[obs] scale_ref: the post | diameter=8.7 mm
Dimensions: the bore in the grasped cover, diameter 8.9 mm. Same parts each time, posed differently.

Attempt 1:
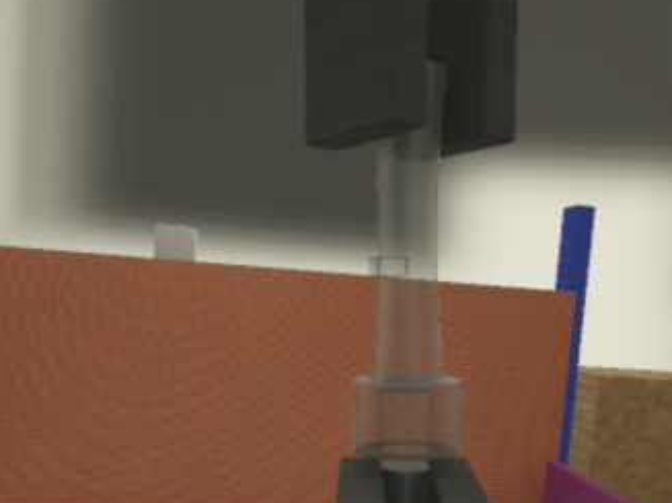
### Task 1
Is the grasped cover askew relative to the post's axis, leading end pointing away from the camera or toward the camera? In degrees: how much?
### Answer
0 degrees
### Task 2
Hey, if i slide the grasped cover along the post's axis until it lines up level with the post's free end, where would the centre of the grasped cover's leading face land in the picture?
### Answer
(406, 466)

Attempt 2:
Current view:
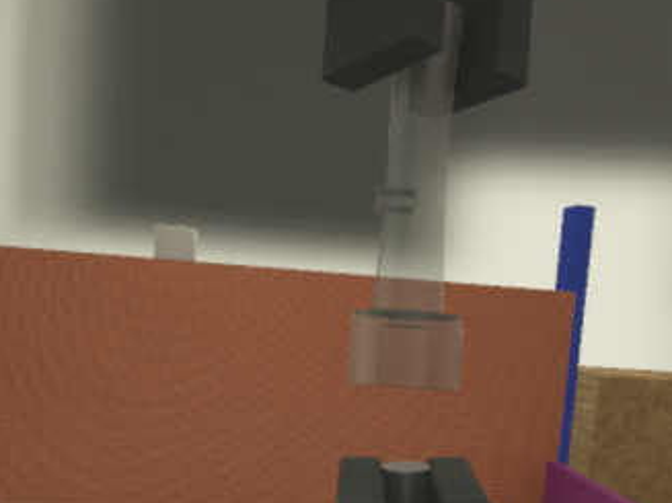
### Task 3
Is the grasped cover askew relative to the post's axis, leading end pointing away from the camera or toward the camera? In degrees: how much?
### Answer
Toward, 7 degrees
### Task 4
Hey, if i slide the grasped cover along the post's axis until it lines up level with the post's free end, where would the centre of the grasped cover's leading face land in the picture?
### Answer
(402, 469)
